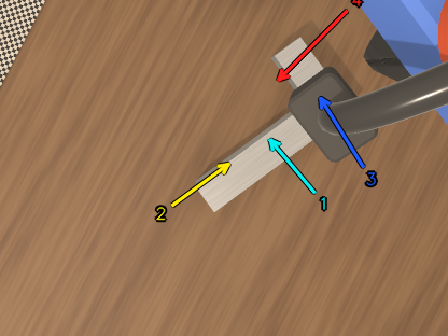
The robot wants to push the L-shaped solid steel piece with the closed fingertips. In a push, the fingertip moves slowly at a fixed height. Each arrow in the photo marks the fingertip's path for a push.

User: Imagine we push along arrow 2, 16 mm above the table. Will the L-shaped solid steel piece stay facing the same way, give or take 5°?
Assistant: Yes.
